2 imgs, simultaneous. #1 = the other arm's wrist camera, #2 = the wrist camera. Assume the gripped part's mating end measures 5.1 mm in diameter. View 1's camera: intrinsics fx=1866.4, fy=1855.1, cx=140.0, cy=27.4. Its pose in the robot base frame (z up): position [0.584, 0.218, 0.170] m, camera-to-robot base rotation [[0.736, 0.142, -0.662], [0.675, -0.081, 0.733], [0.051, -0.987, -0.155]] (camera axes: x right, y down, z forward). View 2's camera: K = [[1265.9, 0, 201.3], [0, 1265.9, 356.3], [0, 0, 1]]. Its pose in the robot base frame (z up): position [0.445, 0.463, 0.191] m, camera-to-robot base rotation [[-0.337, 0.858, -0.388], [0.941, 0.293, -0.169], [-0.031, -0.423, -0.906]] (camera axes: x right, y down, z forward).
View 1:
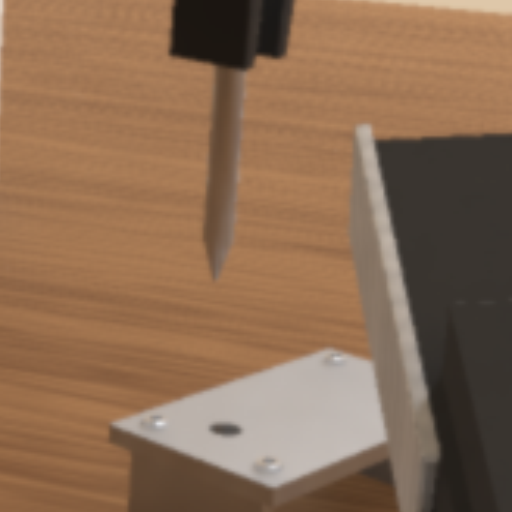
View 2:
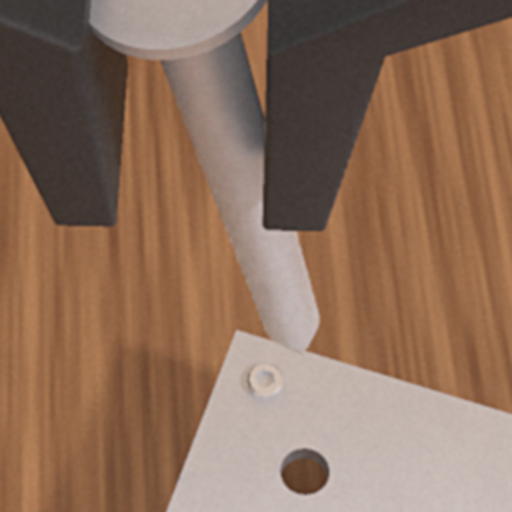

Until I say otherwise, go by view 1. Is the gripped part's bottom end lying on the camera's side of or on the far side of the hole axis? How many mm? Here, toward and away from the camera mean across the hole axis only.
Camera's side, 0.3 mm

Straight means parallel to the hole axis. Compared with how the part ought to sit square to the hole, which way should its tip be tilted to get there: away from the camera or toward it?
Toward it

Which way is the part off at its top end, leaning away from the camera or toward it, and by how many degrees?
Toward the camera, 10°

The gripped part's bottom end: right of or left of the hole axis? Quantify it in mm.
Left, 3.3 mm

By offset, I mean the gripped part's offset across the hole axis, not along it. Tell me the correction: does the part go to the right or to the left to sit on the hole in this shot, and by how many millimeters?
To the right, 3.3 millimeters

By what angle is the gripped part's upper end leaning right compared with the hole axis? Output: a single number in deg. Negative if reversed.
1
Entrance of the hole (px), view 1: [225, 429]
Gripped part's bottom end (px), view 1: [215, 280]
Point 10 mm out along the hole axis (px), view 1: [229, 373]
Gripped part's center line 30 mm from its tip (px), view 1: [227, 113]
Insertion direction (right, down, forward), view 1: [-0.05, 0.99, 0.16]
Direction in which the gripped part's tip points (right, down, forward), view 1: [-0.05, 0.94, 0.32]
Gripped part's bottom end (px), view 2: [301, 350]
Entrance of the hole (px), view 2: [304, 471]
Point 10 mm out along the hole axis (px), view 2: [308, 439]
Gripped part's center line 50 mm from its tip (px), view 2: [203, 55]
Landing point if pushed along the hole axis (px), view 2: [292, 447]
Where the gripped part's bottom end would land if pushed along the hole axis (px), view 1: [206, 428]

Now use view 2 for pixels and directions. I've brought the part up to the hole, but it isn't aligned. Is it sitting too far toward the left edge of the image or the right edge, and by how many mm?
The left edge, 1.7 mm

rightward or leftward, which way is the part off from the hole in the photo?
leftward
